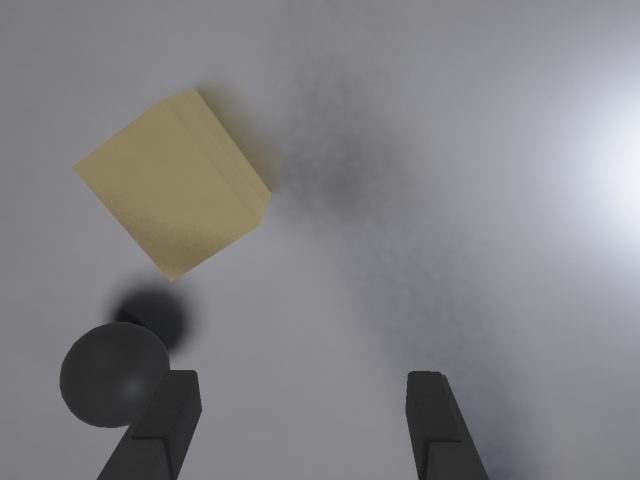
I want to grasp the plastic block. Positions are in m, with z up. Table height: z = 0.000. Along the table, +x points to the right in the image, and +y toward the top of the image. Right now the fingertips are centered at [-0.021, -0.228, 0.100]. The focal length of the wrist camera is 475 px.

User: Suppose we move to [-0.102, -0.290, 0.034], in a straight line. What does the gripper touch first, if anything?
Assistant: The ball

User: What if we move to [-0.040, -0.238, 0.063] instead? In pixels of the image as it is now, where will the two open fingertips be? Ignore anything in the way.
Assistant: [180, 345] and [341, 346]

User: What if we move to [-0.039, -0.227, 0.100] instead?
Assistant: [140, 385] and [346, 387]

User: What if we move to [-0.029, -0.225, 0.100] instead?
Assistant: [173, 382] and [380, 384]
